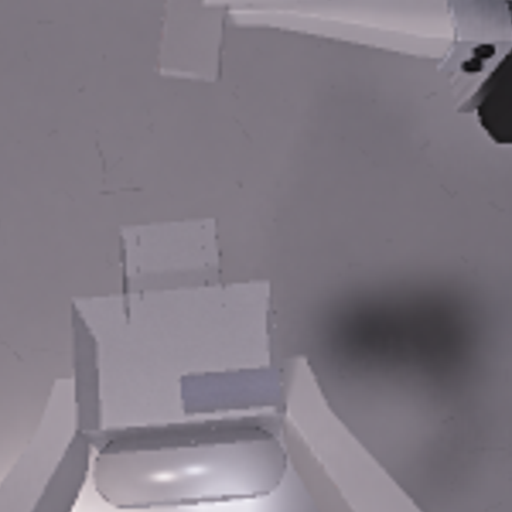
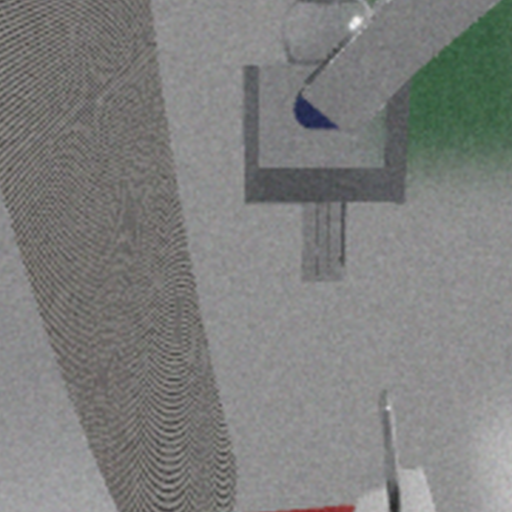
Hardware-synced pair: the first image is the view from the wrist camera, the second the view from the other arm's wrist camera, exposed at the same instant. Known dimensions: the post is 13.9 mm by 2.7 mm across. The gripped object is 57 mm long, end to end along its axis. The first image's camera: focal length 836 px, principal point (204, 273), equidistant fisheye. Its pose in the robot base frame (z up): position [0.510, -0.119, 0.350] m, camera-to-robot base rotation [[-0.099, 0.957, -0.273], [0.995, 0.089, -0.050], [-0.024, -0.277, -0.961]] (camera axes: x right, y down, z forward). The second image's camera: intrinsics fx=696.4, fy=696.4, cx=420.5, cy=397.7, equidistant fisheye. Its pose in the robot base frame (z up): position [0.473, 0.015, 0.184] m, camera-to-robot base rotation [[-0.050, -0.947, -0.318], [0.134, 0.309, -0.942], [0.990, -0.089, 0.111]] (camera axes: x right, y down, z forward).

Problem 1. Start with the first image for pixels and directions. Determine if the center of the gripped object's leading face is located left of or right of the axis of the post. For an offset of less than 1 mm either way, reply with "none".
none
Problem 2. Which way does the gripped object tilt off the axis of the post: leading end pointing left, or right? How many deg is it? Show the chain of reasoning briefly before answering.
Leading end at (169, 230)
50 mm back along its center line: (188, 465)
If it were straight, that would be at (143, 466)
The difference has a component of 43.9 px right
At about 5.03 px/mm, that's 43.9 / 5.03 = 8.7 mm
Its rear end leans asin(8.7 / 50) = 10° that way, so its leading end points left
Answer: 10° left
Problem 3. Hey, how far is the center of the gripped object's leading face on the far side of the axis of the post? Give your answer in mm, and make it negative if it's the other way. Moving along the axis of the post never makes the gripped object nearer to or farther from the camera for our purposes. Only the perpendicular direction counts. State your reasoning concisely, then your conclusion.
The first image: leading end at (169, 230), post at (187, 77)
The second image: leading end at (322, 267), post at (384, 398)
Let g be the gap along the axis, d the offset away from the first image's camera, and s the offset to the right in the first image
s ≈ 0.0 mm
In the first image it looks 32.5 mm out along the axis: 0.89 g + 0.45 d = 32.5
In the second image it looks -10.3 mm across the axis (right is positive): -1.0 d - 0.05 s = -10.3
Solving: g = 31.3 mm, d = 10.3 mm
Answer: 10.3
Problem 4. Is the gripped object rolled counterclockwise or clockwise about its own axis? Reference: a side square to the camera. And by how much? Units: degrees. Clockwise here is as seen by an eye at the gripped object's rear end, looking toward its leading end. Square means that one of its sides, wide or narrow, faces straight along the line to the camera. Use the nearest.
3° counterclockwise
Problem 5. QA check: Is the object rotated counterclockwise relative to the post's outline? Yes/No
Yes
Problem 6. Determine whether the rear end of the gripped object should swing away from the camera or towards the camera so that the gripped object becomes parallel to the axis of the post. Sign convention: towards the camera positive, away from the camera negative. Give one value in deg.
-8
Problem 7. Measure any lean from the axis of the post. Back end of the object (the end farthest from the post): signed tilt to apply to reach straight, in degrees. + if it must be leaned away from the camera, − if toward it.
8°
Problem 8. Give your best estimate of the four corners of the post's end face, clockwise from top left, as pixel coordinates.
(159, 72), (216, 79), (215, 82), (158, 75)
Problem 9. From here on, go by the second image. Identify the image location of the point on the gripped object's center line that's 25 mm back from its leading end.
(323, 153)
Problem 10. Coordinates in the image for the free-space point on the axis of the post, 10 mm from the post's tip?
(379, 356)
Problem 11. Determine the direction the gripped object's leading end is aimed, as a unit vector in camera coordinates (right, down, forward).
[-0.05, 0.88, 0.48]
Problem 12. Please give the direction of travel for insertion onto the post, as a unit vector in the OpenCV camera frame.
[0.09, 0.94, 0.32]
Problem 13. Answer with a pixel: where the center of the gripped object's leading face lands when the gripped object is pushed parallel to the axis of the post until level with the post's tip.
(339, 402)
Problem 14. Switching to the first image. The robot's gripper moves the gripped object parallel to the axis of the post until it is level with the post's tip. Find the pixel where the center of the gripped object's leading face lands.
(184, 97)
